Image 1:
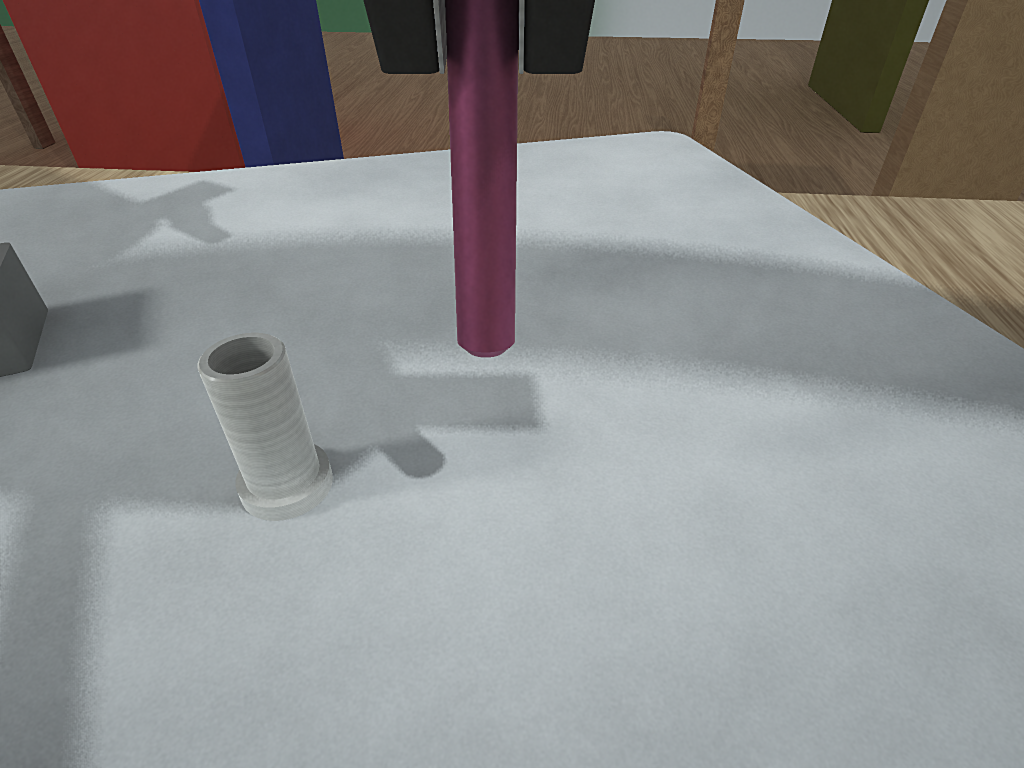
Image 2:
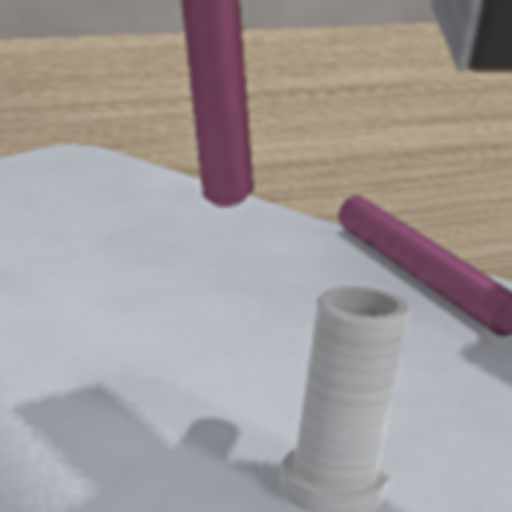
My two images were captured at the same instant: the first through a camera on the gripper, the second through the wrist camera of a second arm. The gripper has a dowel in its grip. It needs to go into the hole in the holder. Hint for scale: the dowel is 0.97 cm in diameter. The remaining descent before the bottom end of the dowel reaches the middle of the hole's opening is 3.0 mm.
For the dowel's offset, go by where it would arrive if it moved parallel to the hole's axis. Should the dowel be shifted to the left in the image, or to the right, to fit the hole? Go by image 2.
It should be shifted to the right.

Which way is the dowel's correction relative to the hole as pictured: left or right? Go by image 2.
Right

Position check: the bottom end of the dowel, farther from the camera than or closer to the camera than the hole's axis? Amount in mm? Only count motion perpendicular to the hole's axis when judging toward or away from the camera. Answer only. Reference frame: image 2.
Farther, 35.6 mm

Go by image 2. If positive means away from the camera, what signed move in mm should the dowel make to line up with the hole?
-35.6 mm

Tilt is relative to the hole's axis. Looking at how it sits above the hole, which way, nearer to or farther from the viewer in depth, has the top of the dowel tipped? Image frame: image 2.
Toward the viewer

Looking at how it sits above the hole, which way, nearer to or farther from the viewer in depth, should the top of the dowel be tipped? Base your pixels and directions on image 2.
Away from the viewer

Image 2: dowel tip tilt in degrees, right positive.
10

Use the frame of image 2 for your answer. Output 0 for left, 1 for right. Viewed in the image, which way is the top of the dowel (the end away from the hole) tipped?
0
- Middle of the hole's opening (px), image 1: (241, 354)
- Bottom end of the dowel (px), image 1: (486, 349)
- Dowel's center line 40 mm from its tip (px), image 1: (483, 87)
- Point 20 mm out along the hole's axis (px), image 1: (204, 251)
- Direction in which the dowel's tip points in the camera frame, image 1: [-0.01, 0.89, 0.46]
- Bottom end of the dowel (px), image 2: (228, 200)
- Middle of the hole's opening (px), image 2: (363, 302)
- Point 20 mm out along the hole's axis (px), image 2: (386, 170)
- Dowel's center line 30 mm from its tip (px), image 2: (212, 21)
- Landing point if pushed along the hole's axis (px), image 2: (227, 217)
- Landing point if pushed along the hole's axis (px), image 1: (486, 363)
